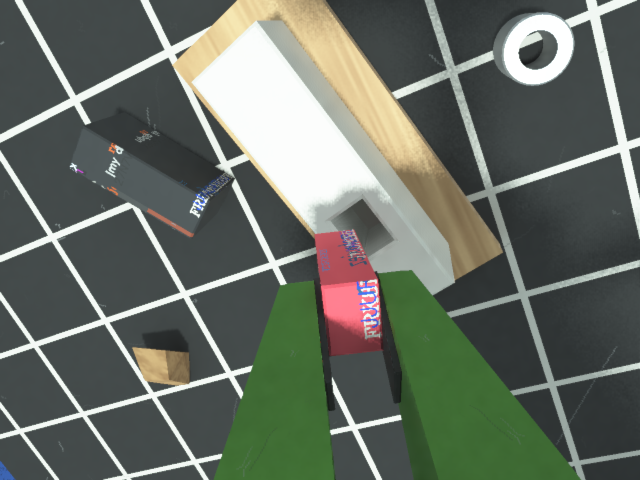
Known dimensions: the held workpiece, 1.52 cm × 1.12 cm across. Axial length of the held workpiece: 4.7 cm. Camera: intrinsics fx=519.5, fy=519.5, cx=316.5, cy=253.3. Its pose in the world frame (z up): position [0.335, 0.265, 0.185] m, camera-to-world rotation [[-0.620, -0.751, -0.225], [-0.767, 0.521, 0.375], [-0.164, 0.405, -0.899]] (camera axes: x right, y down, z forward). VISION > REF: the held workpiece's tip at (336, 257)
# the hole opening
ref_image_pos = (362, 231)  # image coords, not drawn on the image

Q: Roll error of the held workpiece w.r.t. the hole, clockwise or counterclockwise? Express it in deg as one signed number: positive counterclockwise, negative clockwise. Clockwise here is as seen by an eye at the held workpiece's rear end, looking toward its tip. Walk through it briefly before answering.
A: Across its tip, its midline runs from (319, 259) to (354, 255)
Matched to the hole, that would run from (322, 267) to (350, 246)
So it's rolled about 32° clockwise
Answer: -32
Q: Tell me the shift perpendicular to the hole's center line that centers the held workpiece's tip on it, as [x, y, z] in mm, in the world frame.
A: [-0.9, -7.2, 0.0]
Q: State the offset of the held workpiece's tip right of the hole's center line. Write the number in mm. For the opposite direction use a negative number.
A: -5.2
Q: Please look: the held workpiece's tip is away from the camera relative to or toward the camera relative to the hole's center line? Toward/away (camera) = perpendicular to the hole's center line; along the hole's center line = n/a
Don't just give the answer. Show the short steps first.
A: Tip at (336, 257), hole at (362, 231)
Gap along the axis ≈ 11.1 mm
Pushed straight in, it lands at (341, 242)
Its miss has a component of 15.5 px away from the camera
Scale that way ≈ 3.05 px/mm
Offset = 15.5 / 3.05 = 5.1 mm
Answer: Away
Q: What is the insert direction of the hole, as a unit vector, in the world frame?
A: [0.00, 0.00, -1.00]
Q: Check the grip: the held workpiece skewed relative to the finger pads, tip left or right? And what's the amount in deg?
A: 0°
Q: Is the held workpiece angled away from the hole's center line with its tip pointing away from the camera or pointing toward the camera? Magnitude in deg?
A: Away, 12°
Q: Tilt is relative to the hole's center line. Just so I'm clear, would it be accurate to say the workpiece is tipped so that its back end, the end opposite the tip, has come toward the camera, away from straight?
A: Yes
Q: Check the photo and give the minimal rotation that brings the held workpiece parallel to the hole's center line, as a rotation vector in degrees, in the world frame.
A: [-15, 0, 0]
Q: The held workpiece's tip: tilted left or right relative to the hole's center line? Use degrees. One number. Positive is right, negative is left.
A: -9
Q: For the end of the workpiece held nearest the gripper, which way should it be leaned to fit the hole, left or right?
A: left
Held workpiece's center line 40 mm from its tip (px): (350, 307)
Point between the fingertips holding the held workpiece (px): (346, 289)
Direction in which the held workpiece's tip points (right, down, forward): [-0.03, -0.26, 0.97]
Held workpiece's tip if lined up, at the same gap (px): (358, 246)
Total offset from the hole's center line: 7.2 mm
